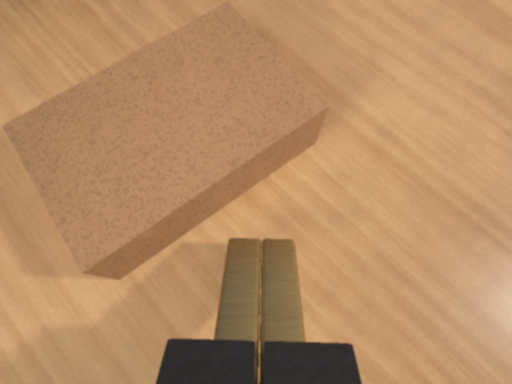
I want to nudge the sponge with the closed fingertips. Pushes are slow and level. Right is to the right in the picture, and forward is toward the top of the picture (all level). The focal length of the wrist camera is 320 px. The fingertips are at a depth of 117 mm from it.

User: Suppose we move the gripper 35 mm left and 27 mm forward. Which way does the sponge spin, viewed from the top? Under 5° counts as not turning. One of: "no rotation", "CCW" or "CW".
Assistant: CW

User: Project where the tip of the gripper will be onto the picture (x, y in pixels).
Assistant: [171, 179]

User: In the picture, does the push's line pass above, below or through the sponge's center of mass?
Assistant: Below it

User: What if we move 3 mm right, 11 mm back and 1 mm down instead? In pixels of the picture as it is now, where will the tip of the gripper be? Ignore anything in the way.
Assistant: [268, 280]
